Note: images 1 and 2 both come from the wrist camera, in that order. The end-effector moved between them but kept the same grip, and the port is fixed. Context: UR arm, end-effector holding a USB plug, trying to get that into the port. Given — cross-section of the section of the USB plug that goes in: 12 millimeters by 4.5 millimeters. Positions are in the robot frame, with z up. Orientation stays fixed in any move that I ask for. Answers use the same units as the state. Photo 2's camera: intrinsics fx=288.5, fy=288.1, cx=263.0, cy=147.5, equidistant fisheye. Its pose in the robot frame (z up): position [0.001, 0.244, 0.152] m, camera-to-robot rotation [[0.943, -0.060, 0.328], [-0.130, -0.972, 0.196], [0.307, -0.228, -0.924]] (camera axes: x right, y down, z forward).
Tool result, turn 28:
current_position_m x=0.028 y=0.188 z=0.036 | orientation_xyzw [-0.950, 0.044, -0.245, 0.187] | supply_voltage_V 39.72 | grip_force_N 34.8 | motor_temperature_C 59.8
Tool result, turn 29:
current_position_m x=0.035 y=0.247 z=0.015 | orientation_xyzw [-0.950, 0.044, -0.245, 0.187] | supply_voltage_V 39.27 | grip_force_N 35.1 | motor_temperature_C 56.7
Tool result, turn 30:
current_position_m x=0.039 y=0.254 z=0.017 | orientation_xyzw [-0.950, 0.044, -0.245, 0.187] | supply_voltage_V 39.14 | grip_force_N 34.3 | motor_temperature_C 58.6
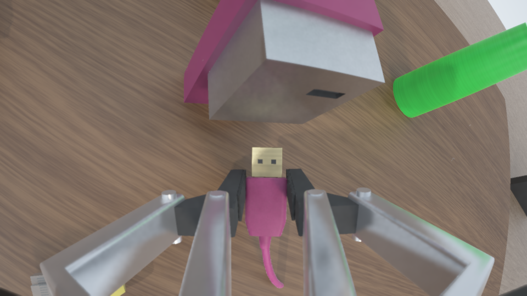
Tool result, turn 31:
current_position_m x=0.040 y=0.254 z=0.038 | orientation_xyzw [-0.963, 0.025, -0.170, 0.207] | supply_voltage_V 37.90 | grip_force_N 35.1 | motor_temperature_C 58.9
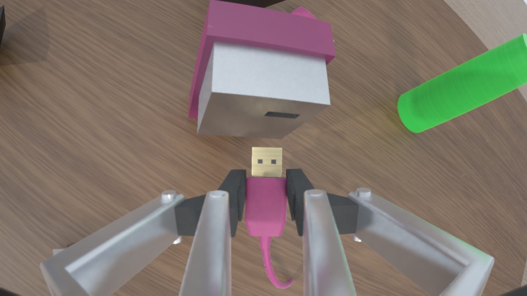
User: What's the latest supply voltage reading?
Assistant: 37.90 V

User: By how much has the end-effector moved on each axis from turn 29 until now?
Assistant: x=0.005 y=0.007 z=0.023

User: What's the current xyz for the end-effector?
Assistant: x=0.040 y=0.254 z=0.038
